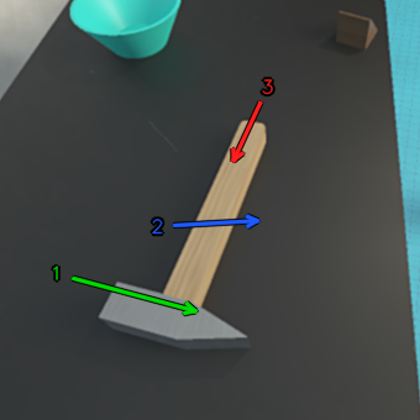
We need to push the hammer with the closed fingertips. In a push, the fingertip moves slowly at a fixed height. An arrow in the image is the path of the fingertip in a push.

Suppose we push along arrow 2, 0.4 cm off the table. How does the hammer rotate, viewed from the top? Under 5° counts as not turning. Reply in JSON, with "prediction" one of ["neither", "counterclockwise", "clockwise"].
{"prediction": "clockwise"}
